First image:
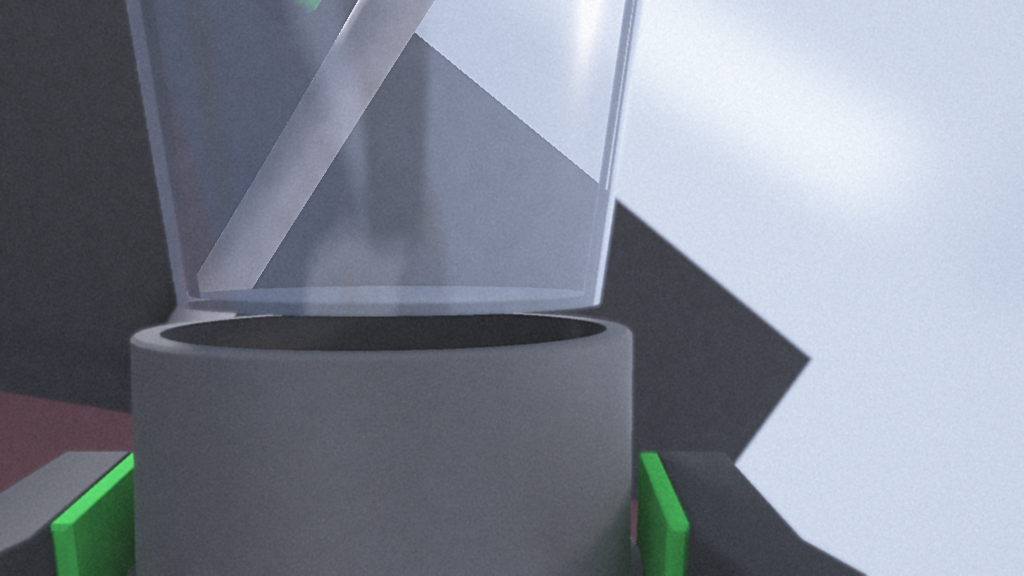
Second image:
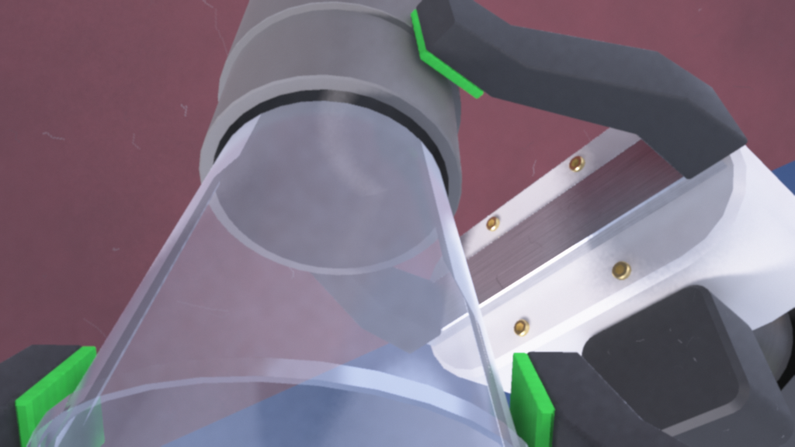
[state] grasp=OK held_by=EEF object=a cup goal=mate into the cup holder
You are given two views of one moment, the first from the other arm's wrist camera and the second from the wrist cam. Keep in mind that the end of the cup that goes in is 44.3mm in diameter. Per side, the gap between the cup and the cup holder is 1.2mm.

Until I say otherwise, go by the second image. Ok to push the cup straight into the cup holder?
Yes. It's lined up and straight, so push it straight in.
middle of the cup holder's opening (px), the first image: (392, 326)
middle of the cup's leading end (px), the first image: (396, 301)
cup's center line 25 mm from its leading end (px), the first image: (394, 70)
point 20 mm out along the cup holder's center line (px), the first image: (390, 141)
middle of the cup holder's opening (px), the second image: (331, 190)
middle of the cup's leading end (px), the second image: (330, 197)
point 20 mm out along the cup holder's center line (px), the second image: (322, 265)
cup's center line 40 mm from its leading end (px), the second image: (308, 375)
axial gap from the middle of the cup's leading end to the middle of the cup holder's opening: 2.7 mm
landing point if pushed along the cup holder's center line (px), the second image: (331, 188)
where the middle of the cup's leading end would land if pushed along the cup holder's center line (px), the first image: (396, 325)
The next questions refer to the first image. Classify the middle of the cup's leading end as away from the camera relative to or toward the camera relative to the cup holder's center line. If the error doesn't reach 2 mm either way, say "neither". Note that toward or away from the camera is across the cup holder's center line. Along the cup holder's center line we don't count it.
neither
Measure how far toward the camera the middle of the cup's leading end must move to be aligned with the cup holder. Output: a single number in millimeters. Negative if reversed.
0.3
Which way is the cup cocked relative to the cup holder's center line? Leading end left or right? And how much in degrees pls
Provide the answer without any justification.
0 degrees
